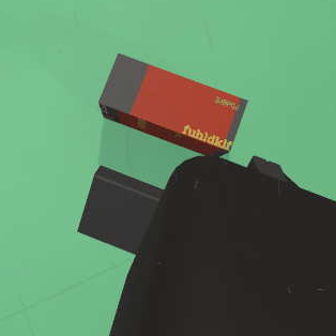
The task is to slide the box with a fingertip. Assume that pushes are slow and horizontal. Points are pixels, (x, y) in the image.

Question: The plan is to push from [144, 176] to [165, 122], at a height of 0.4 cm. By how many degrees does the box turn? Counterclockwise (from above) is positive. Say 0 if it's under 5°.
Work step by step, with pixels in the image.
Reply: In the image, it goes mostly up.
The center of mass is at [169, 109]. Projected to the push's height, it's at [167, 114].
The push's line passes through the center of mass.
Pushing up, through the center of mass, slides it with almost no turn.
Answer: 0
